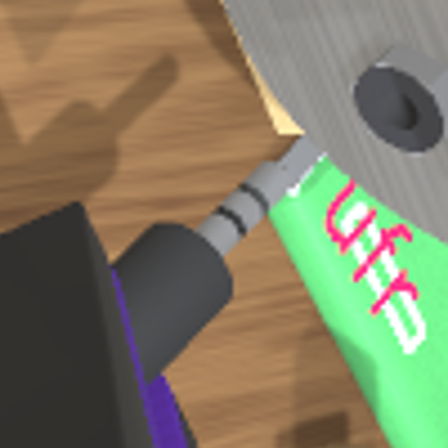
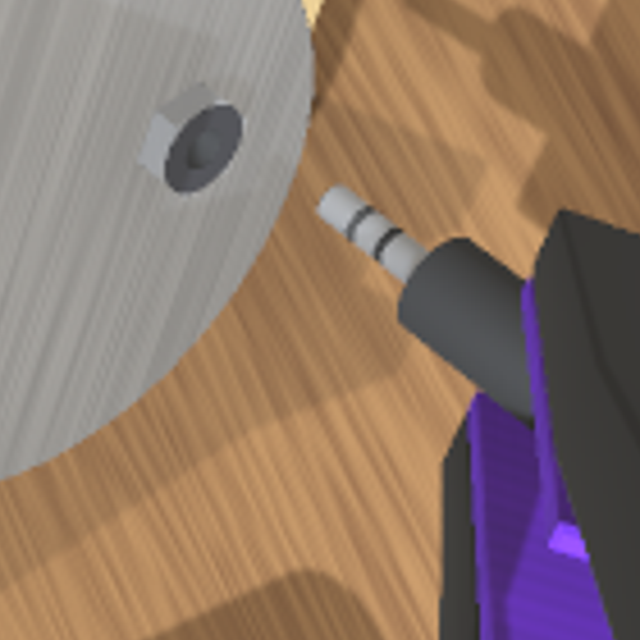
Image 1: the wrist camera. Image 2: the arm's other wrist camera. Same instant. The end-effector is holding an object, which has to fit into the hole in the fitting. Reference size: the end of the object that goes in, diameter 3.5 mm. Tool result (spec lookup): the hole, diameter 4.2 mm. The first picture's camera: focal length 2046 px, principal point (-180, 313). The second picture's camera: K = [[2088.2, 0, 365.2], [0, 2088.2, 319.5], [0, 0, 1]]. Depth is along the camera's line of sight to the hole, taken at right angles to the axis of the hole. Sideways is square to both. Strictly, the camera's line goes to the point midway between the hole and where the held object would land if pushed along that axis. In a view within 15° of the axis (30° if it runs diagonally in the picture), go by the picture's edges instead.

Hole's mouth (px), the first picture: (398, 109)
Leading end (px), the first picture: (278, 173)
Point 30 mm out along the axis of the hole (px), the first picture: (193, 311)
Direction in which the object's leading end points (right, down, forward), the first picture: [0.66, -0.60, 0.44]
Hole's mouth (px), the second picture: (203, 149)
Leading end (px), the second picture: (328, 198)
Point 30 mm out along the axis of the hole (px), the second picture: (445, 334)
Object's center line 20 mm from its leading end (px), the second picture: (486, 322)
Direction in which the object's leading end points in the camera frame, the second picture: [-0.67, -0.55, 0.50]
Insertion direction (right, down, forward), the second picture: [-0.70, -0.54, 0.47]
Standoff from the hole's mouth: 10.1 mm
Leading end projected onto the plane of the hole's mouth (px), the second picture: (252, 141)
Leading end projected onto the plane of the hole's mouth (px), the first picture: (343, 110)
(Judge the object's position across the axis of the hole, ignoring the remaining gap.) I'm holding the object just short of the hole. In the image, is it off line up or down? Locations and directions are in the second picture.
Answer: up
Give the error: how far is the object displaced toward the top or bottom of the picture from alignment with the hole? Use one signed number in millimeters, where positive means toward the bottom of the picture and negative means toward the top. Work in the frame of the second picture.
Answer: -3.2 mm
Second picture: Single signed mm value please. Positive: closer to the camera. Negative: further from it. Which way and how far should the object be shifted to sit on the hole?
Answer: 5.5
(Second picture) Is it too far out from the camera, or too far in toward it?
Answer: Too far out from the camera, 5.5 mm.
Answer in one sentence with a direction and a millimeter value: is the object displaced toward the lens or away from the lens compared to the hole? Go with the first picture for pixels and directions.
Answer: It is displaced 5.4 mm away from the lens.
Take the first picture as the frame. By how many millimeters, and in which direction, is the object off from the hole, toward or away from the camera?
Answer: 5.4 mm away from the camera
